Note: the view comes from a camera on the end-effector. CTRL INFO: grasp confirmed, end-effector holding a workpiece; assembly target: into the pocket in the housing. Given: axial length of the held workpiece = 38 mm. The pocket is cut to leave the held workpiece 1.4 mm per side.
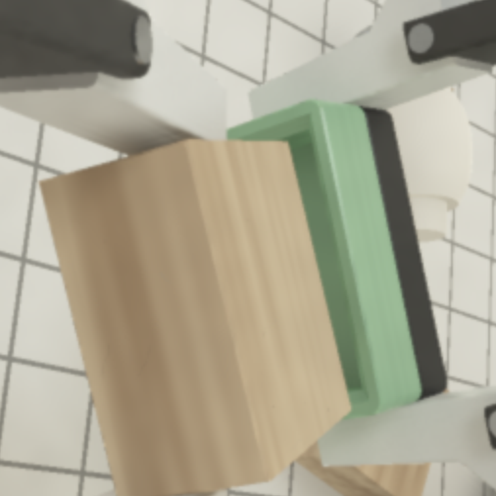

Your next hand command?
Tilt the workpiece's back end 4.6° up in the image and 15.8° away from the camera, pivoting on its leading end. Move the workpiece 2 mm up in the image and 9 mm away from the camera. Then guide it straight in.
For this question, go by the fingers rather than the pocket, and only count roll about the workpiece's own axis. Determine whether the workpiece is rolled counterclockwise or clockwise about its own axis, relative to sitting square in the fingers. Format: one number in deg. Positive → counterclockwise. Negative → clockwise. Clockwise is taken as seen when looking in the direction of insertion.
11.2
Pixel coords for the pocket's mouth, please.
(272, 273)
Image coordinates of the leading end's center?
(257, 290)
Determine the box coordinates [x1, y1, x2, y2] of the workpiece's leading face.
[166, 141, 351, 431]
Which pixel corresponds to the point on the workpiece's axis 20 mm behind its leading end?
(207, 308)
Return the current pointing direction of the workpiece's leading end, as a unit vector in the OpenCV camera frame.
[0.31, -0.12, 0.94]
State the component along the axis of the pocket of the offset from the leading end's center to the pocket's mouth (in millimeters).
17
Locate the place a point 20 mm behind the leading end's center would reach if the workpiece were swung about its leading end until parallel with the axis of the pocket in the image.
(171, 299)
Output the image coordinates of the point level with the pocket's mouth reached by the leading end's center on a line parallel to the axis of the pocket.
(317, 283)
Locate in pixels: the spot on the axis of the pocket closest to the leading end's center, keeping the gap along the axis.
(211, 278)
